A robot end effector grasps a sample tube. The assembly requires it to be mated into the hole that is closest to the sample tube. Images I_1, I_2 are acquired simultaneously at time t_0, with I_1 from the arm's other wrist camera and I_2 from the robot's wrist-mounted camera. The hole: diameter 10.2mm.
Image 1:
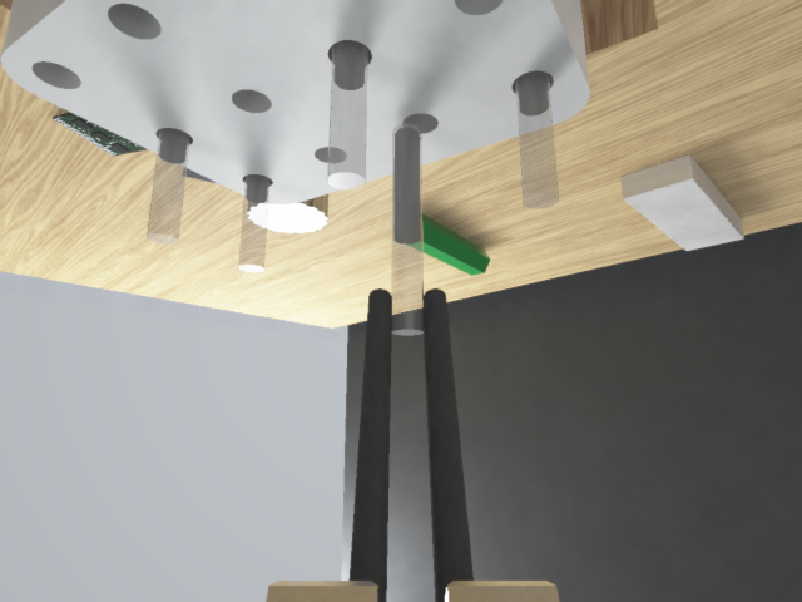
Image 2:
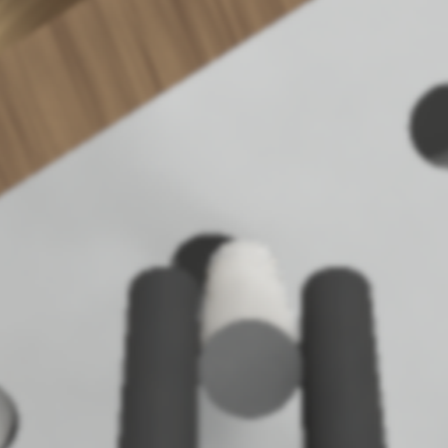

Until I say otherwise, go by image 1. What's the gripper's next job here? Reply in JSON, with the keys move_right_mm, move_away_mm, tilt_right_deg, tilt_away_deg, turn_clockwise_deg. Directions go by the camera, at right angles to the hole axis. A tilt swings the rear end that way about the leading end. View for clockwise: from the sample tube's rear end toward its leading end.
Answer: {"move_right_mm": 3.8, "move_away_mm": -0.3, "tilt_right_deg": 0, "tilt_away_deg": 0, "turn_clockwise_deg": 0}
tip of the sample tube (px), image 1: (406,131)
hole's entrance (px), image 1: (420,124)
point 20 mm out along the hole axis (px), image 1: (420,189)
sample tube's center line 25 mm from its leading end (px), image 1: (407,213)
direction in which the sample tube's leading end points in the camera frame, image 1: [0.00, -0.97, 0.25]
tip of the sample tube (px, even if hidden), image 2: (244,274)
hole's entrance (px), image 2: (211,275)
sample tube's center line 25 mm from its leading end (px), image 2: (246,307)
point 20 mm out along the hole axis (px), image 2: (209,301)
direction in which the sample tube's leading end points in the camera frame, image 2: [0.00, -0.15, 0.99]
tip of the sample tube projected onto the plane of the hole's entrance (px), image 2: (243,272)
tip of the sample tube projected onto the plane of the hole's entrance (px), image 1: (406,124)
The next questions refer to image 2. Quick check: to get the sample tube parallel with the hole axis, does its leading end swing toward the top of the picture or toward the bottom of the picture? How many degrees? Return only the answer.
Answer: 0.0°
